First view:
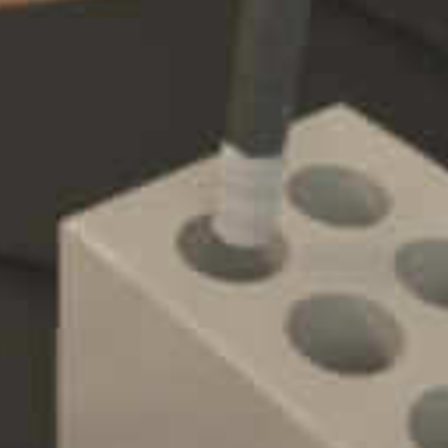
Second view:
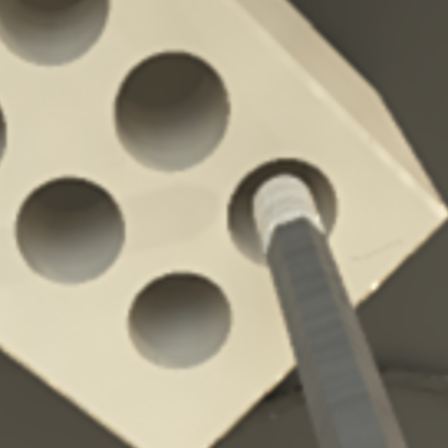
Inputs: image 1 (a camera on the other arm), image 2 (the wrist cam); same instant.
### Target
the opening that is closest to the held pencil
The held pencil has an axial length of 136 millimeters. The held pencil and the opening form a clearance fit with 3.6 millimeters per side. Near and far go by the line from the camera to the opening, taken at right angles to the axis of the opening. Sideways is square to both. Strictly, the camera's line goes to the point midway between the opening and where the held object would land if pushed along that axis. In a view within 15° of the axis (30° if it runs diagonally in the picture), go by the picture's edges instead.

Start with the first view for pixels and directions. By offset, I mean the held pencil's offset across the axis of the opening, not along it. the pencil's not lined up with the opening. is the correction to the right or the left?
to the left
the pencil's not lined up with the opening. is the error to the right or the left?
to the right
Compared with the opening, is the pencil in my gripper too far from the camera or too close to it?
It's too close to the camera.
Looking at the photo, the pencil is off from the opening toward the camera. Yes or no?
Yes
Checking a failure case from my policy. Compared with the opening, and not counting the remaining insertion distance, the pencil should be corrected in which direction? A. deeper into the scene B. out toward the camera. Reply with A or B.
A
